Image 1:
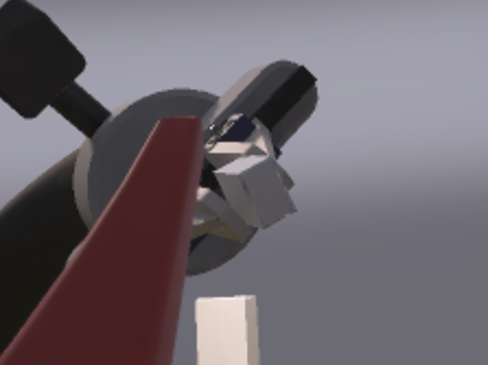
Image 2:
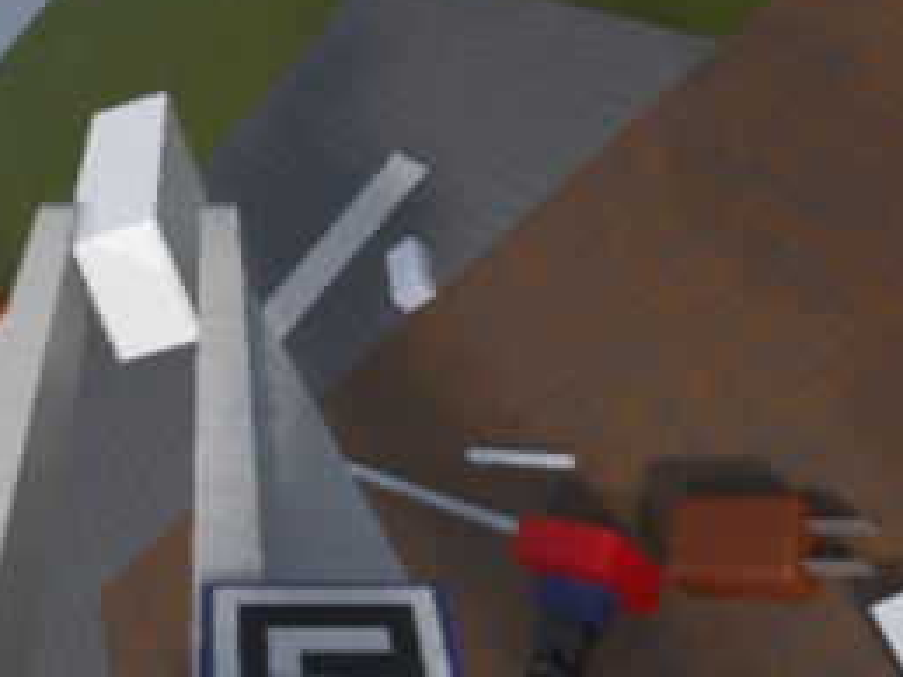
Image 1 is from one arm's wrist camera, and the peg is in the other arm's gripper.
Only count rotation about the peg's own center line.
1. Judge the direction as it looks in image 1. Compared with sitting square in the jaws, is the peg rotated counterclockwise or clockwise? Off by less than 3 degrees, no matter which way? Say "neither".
Clockwise
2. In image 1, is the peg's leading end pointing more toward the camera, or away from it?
Toward
